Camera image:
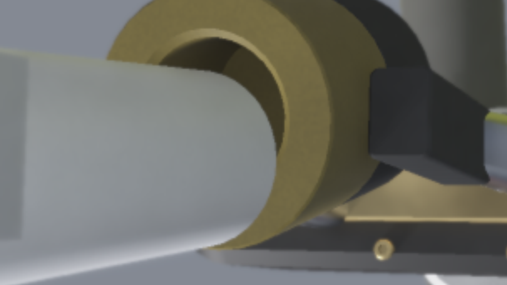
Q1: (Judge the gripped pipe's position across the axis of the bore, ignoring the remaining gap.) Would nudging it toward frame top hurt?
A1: No
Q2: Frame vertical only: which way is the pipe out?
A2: Toward the bottom
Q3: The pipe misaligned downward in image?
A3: Yes
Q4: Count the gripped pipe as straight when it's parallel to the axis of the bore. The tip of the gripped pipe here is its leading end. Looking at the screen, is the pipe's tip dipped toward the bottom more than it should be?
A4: Yes
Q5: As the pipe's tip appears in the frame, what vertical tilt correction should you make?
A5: Tip tilted up
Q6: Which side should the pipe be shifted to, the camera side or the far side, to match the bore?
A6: The far side, 7.5 mm.
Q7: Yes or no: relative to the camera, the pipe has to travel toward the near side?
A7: No
